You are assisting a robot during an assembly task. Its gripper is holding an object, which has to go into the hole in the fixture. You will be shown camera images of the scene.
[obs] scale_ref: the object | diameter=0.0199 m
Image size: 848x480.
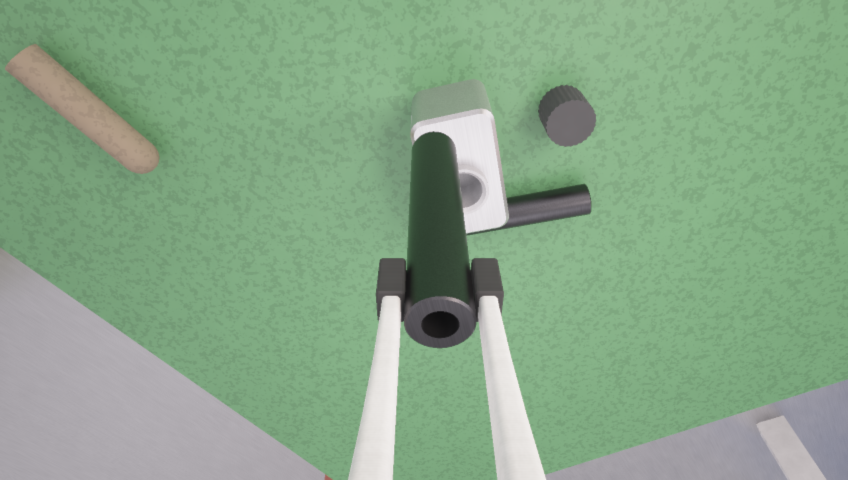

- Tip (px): x=433, y=152
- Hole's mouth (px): x=462, y=192
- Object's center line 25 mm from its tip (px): x=434, y=179
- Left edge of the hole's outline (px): x=443, y=194
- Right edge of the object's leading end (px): x=456, y=149
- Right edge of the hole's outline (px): x=482, y=191
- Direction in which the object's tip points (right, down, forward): [0.00, -0.59, 0.81]
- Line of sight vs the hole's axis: 31°
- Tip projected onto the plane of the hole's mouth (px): x=433, y=127
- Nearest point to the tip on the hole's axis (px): x=466, y=221
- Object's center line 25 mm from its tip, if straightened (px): x=434, y=179
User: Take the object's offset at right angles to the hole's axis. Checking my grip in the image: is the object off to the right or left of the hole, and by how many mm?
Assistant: Left, 12.2 mm
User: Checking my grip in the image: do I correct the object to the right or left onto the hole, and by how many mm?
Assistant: Right, 12.2 mm
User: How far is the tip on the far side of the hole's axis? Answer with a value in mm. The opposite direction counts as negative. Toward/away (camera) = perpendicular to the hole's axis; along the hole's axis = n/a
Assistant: -38.3
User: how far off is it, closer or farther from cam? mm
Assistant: closer, 38.3 mm
